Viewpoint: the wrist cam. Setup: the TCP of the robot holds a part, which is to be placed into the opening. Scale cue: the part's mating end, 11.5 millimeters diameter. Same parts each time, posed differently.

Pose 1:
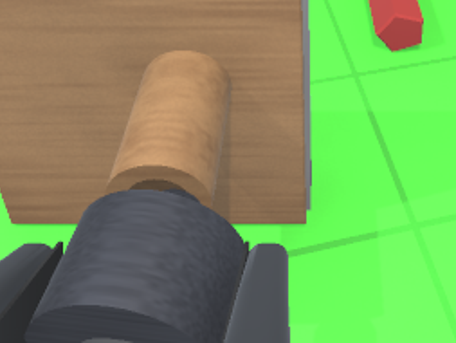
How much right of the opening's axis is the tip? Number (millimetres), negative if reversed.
3.9
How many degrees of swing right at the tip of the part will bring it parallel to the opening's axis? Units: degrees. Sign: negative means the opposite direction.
-6.5
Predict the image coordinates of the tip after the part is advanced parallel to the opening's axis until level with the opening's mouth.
[179, 202]

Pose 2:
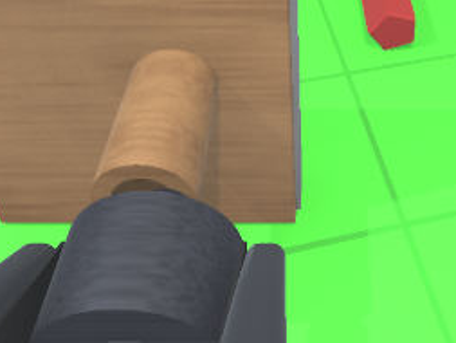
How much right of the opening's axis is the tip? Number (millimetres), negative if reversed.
4.5
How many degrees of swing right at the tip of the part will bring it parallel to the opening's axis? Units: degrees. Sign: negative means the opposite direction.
0.1
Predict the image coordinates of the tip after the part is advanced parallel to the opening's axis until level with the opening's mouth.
[167, 202]

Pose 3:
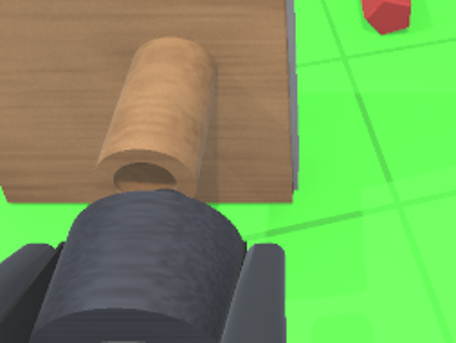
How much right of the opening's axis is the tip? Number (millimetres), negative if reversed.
5.1
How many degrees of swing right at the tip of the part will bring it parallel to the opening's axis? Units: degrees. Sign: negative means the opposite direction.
-0.5
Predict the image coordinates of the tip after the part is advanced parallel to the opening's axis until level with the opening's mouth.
[172, 180]

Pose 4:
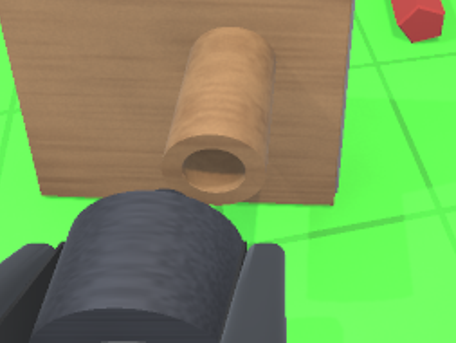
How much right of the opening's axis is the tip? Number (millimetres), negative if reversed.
-7.5
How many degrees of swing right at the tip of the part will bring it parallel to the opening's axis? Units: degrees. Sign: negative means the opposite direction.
0.0
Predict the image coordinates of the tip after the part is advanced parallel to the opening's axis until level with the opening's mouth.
[172, 183]

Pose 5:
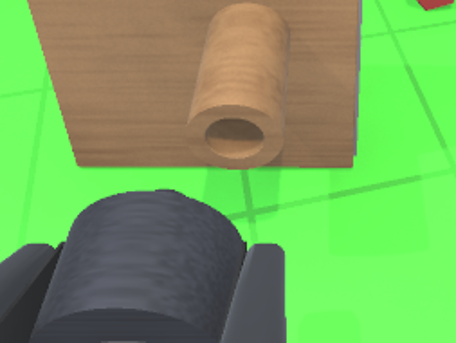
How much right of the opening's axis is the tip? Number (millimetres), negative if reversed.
-10.8
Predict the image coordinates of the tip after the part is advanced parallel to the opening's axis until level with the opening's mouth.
[181, 142]

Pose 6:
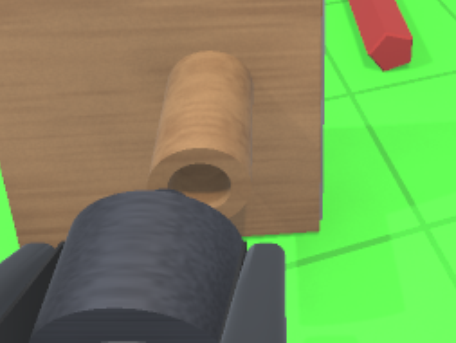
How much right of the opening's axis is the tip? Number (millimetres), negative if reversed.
-5.8
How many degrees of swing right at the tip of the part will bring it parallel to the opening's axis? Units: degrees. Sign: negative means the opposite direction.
-3.9
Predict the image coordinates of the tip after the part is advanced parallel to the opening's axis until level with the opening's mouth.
[170, 187]

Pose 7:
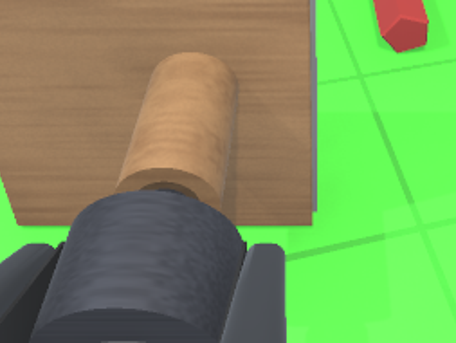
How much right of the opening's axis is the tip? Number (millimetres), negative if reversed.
0.0
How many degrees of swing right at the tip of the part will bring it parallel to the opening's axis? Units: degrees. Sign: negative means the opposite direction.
0.0
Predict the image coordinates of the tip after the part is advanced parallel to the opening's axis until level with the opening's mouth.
[167, 203]
